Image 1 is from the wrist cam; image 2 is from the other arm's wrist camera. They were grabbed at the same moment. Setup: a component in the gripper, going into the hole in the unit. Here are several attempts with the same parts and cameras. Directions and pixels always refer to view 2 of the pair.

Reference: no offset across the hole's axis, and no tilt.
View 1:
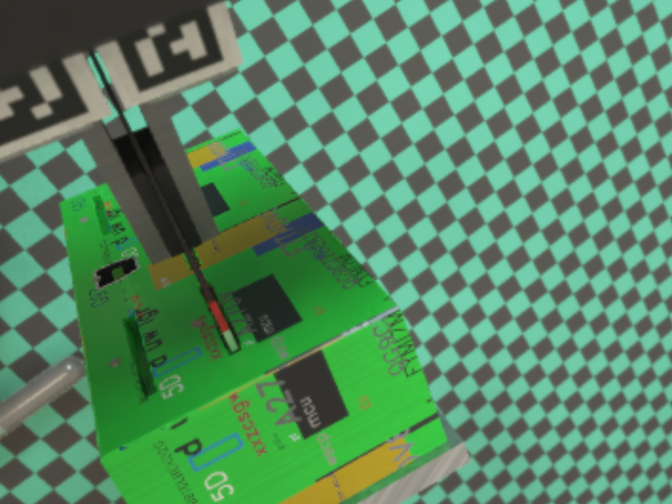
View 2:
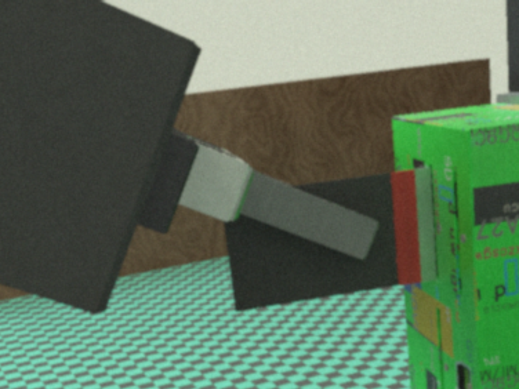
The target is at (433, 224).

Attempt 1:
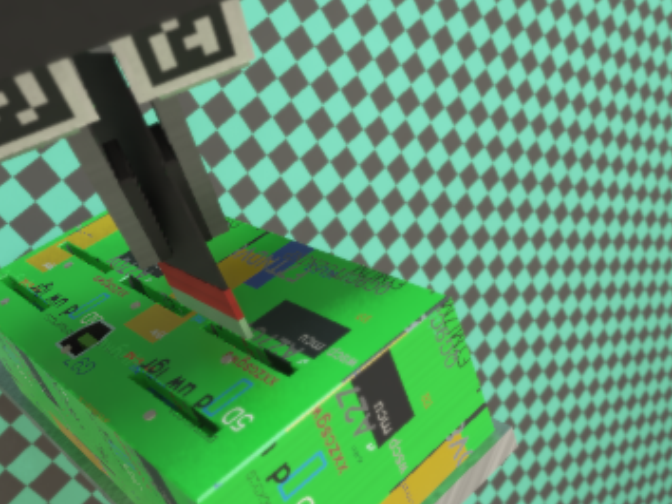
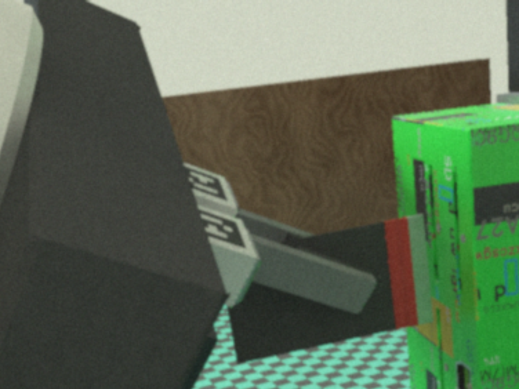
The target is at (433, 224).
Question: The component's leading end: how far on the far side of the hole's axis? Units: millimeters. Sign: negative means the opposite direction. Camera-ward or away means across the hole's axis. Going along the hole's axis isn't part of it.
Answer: 3
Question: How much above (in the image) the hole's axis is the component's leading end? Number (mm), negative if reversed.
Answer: -11
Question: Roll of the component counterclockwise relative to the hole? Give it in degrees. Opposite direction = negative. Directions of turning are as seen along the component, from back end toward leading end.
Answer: -1
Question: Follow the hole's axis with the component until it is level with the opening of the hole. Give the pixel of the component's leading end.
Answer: (434, 267)
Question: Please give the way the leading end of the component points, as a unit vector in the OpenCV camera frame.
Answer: [0.96, -0.21, 0.18]

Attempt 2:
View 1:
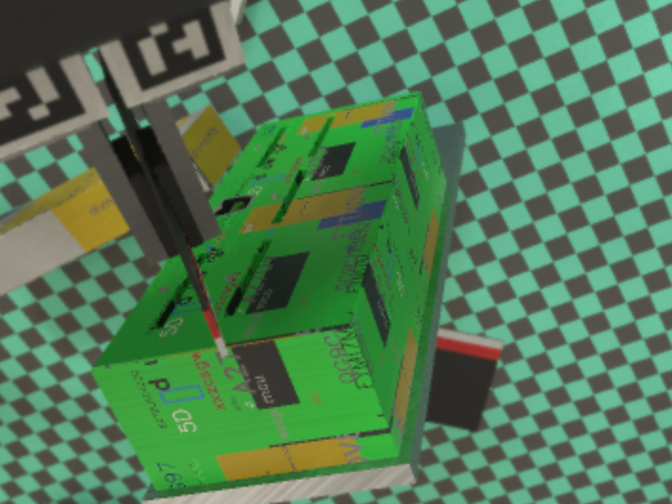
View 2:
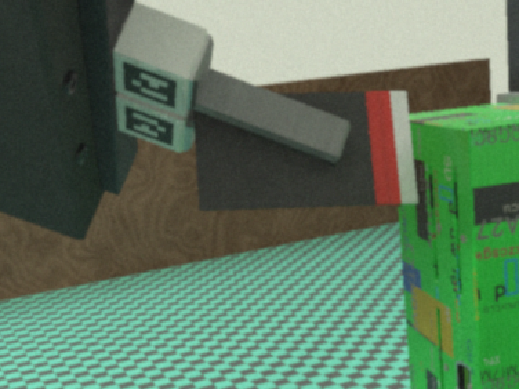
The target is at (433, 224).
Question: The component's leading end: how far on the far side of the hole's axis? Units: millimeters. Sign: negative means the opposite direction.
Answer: -3
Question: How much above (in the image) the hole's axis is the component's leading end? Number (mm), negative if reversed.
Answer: 19
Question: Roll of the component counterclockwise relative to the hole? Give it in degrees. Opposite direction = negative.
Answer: 27
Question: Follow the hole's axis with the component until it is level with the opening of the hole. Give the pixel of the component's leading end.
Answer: (428, 144)
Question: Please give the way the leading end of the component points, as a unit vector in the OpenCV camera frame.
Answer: [0.99, -0.06, 0.16]

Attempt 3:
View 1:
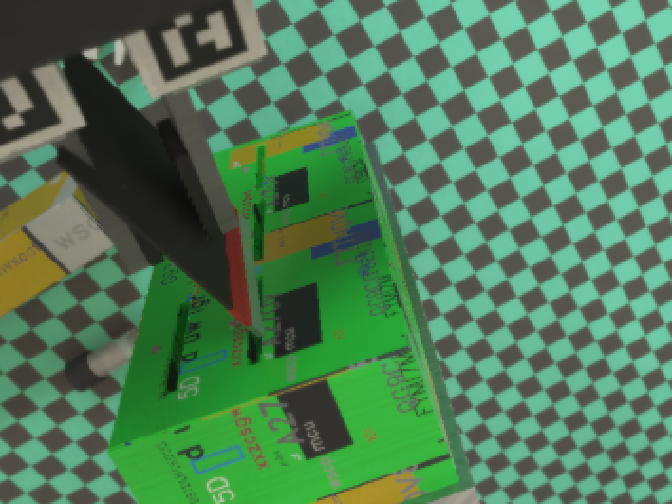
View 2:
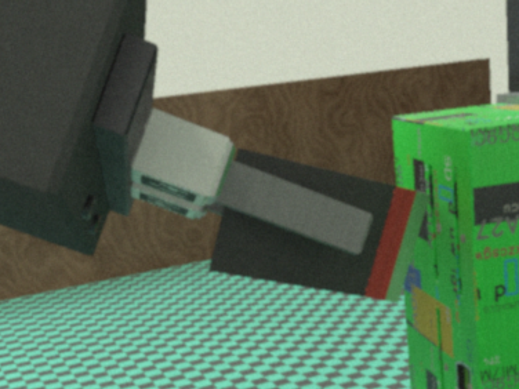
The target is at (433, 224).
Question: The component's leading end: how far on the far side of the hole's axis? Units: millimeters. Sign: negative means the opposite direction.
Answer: 3
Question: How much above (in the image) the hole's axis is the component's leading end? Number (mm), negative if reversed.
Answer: -5
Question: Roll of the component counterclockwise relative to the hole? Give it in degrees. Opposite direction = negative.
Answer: -3
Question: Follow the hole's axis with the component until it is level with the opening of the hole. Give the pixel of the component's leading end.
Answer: (432, 245)
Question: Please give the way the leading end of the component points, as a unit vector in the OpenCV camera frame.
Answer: [0.87, 0.13, 0.48]
